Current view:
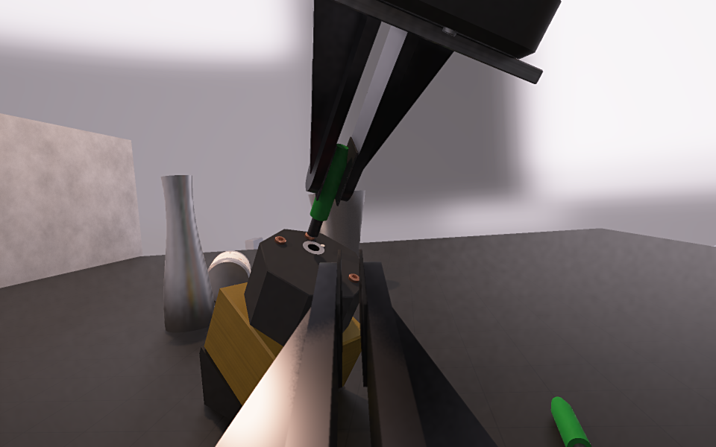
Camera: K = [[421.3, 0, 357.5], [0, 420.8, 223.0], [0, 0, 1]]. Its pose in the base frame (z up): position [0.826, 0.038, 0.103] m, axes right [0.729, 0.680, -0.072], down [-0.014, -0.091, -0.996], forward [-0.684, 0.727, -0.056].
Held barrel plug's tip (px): [312, 235]
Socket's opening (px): [313, 247]
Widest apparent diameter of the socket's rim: 12 px
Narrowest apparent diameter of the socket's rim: 6 px
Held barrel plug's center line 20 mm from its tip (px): [324, 199]
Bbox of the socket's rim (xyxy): [307, 244, 319, 251]
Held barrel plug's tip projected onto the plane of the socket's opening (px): [308, 244]
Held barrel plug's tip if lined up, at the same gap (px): [317, 238]

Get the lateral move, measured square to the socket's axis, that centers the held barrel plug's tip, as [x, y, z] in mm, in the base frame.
[2.2, 1.1, -1.4]

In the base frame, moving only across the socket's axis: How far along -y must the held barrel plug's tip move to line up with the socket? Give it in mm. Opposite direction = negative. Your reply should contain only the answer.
-1.1

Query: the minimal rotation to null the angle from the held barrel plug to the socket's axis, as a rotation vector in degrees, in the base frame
[-1, 1, 1]

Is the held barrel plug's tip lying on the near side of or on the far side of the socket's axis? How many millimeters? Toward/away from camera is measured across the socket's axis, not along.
0.9 mm to the far side

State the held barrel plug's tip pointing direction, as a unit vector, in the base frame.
[-0.55, 0.02, -0.84]

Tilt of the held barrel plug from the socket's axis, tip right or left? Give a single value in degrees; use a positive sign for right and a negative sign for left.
1

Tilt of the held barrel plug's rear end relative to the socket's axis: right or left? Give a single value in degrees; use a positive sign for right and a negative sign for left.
-1
